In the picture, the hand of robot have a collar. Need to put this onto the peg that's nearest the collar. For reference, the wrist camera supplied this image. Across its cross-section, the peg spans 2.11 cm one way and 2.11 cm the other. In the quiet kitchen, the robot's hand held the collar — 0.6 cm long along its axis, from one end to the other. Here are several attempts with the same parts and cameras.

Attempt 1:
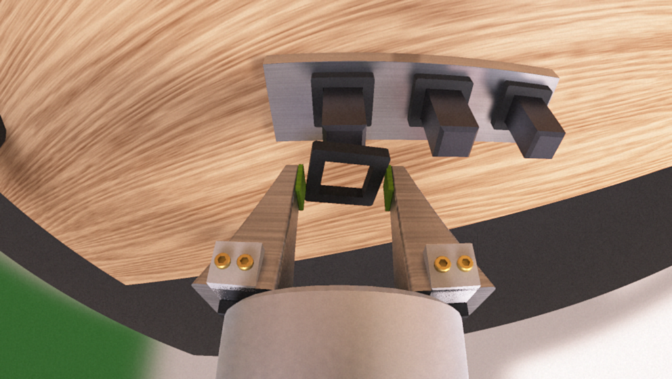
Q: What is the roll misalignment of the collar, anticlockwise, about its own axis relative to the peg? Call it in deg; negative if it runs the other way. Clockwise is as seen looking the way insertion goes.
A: -11

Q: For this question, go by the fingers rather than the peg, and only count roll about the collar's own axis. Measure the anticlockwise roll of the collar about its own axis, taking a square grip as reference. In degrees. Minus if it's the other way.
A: -10

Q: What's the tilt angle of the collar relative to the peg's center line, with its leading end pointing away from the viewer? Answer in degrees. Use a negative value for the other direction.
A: 1

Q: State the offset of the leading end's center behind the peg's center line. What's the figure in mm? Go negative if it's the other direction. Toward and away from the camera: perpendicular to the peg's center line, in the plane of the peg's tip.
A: 5.5

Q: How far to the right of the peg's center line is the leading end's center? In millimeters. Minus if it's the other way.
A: -0.3

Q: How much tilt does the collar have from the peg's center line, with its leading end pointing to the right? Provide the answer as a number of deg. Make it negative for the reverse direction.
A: -2

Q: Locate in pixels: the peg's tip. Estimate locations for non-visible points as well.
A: (344,144)

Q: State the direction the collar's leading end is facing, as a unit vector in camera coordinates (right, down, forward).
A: [-0.05, -0.76, 0.65]

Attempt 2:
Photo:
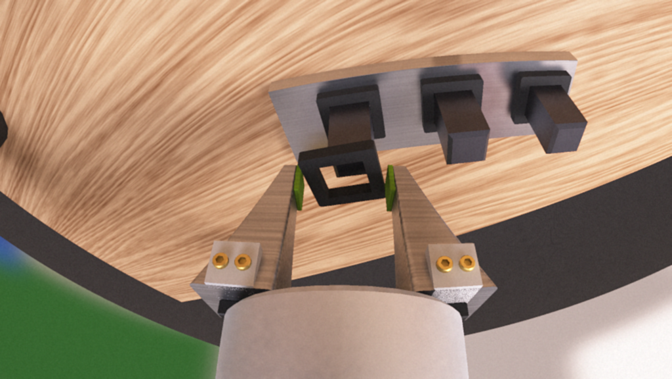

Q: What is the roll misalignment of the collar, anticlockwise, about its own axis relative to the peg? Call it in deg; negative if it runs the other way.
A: 3

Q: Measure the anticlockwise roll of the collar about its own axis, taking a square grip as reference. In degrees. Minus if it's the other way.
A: 14

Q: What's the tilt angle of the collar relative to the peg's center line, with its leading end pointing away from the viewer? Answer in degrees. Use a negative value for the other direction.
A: -1

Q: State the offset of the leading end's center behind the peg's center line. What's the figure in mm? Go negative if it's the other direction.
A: -1.5

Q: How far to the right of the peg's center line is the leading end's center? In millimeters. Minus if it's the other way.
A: -4.2

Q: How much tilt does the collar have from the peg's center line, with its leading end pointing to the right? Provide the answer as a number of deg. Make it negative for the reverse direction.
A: 0

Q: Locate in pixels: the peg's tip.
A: (353,163)

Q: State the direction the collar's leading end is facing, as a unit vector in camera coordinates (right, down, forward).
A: [0.02, -0.78, 0.62]

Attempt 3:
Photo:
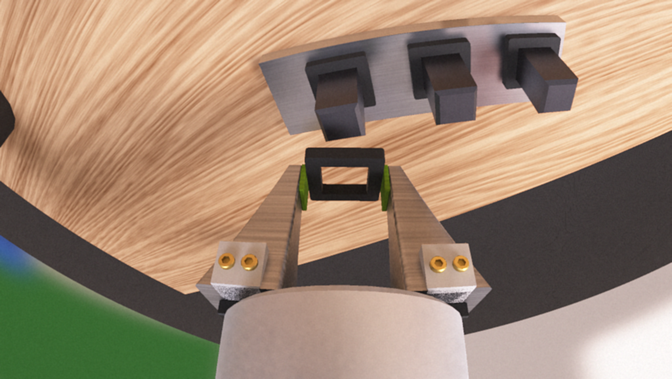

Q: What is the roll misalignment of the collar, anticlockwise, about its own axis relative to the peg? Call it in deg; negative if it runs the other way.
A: -13

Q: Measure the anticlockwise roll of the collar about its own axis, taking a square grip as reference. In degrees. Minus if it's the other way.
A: 0

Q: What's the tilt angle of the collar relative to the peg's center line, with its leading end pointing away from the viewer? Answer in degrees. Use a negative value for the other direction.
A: -6

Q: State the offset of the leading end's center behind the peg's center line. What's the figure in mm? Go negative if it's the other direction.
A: 11.5

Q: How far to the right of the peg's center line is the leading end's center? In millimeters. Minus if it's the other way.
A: 2.2

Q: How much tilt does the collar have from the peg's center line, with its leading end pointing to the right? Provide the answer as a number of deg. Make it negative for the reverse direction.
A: 0

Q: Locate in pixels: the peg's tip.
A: (340,125)

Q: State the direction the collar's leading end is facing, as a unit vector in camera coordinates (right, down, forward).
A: [0.01, -0.84, 0.54]

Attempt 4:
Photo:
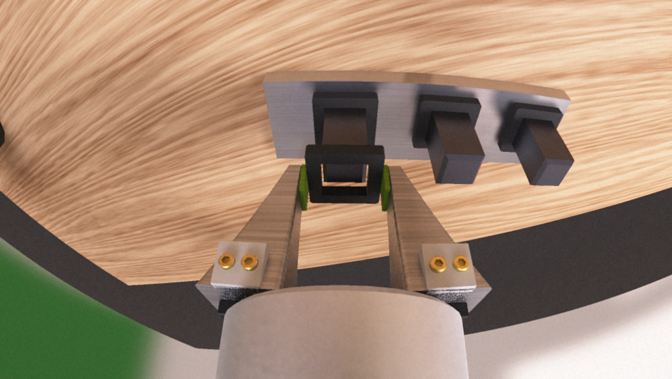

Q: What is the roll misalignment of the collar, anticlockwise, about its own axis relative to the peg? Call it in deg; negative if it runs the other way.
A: 0

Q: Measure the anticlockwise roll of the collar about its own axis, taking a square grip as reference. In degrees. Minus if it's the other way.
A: 0

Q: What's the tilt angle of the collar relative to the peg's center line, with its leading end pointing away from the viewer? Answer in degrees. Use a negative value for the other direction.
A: 0

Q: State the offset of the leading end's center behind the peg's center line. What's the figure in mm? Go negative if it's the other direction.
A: 0.0

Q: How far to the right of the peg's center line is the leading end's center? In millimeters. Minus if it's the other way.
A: 0.0

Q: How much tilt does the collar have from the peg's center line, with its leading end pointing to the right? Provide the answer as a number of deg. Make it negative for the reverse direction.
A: 0

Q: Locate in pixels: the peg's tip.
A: (344,170)

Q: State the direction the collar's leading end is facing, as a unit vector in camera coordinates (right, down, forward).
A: [0.02, -0.78, 0.63]

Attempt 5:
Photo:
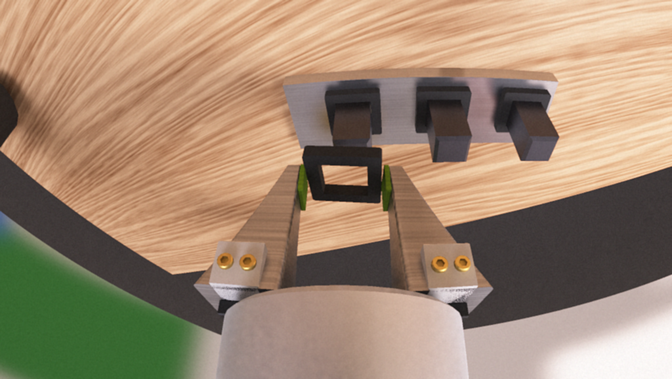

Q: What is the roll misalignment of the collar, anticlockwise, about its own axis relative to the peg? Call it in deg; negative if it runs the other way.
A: -2

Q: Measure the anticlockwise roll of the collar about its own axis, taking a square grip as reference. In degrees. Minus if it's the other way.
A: 4

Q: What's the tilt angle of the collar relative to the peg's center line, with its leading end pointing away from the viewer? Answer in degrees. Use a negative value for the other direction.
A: -2

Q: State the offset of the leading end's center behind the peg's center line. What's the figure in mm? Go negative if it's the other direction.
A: -18.3

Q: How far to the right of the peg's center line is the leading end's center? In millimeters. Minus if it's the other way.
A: -3.4

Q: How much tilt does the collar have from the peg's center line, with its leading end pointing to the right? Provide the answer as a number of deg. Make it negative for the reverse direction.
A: 3

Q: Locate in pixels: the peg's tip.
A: (352,154)

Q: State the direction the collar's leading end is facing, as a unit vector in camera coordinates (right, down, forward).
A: [0.11, -0.81, 0.57]

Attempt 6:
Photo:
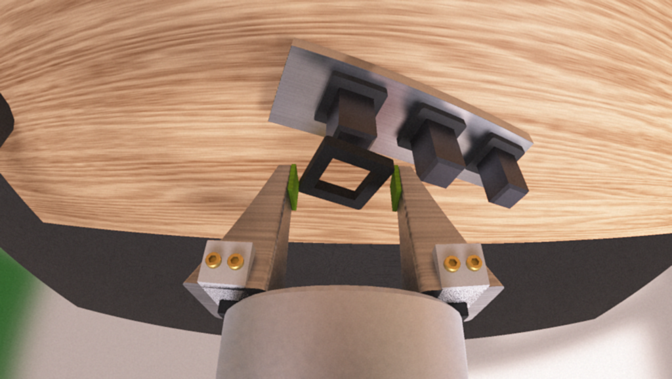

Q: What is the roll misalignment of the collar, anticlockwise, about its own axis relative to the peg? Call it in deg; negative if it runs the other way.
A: -5

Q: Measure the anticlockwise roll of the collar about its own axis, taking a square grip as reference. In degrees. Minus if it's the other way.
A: -26

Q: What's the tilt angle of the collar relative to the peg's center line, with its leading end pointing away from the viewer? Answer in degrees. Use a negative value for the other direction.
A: 0

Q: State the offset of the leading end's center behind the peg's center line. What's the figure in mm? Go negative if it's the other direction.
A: -1.4

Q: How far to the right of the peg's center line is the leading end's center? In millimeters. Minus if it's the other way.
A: -2.8

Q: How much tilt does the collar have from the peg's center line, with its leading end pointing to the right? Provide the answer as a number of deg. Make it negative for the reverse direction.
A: 0

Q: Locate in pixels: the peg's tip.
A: (350,147)

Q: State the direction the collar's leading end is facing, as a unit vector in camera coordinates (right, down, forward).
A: [0.02, -0.78, 0.63]

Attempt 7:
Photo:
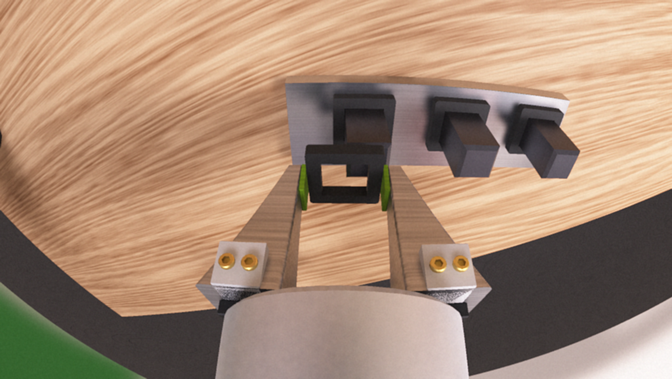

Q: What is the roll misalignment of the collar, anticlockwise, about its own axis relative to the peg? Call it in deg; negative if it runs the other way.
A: 1

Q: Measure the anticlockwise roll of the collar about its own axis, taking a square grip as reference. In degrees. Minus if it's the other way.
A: 0

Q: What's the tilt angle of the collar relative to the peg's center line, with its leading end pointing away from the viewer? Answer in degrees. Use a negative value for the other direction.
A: -8

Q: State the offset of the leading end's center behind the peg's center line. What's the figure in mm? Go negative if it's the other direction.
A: 0.1

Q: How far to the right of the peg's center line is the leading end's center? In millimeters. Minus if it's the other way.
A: -11.7

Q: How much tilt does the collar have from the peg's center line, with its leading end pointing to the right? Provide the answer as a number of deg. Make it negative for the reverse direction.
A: 3

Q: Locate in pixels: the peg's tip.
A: (368,163)

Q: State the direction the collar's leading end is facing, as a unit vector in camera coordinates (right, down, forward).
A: [0.02, -0.78, 0.63]

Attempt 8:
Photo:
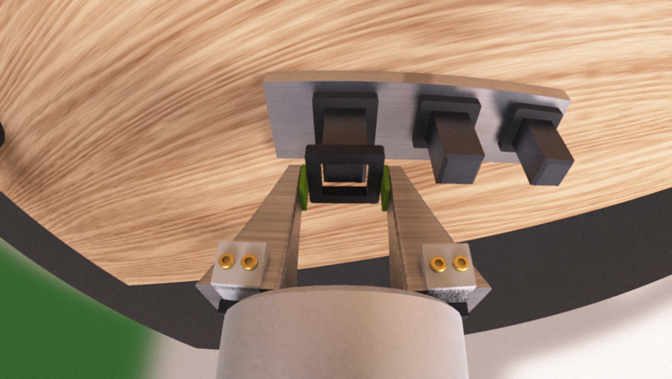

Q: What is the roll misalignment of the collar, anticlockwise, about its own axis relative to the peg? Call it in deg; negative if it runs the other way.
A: 0

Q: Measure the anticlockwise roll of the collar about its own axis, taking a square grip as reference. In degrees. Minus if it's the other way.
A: 0

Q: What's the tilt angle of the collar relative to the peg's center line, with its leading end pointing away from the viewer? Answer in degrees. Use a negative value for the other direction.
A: 0

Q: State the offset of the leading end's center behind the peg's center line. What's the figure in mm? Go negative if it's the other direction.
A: 0.0

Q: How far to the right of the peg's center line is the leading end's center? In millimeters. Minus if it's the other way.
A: 0.0

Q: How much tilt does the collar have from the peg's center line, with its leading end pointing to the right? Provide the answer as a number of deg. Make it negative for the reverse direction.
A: 0

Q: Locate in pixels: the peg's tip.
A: (344,170)

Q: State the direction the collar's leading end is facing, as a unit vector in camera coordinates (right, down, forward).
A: [0.02, -0.78, 0.63]
